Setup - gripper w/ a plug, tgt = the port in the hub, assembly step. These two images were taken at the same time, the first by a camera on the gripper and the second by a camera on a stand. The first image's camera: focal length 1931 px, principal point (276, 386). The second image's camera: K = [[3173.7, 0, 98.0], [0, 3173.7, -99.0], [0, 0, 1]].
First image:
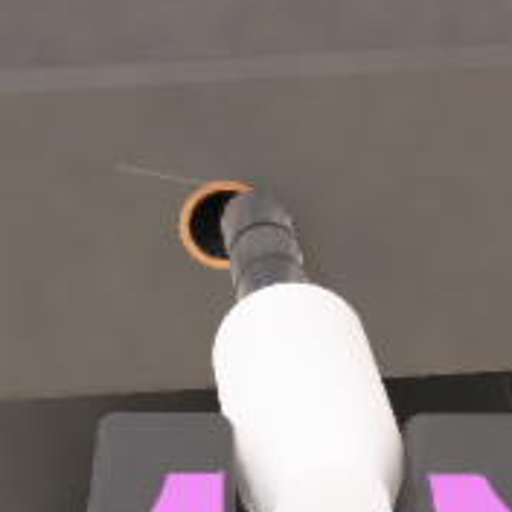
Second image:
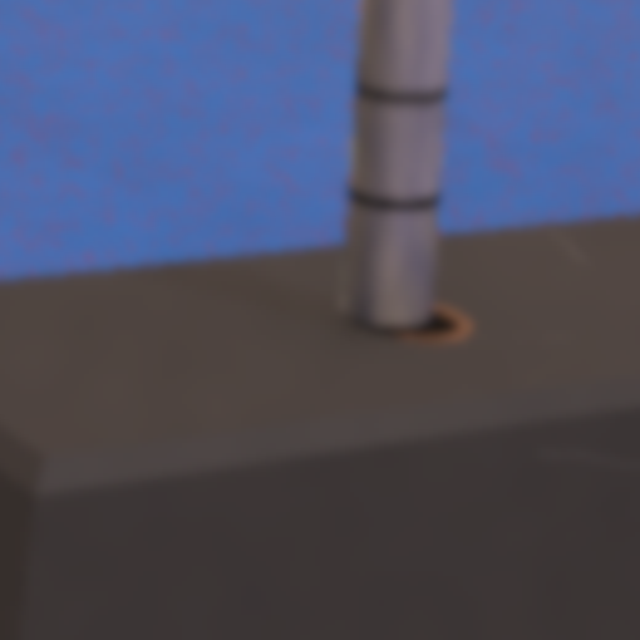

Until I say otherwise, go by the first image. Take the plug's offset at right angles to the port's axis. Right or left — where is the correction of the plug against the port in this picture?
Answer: Left

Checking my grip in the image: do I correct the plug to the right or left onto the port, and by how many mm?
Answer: Left, 3 mm

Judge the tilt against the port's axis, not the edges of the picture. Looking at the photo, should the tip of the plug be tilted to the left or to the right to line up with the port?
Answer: To the right.

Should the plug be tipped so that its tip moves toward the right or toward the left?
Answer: Its tip should move toward the right.
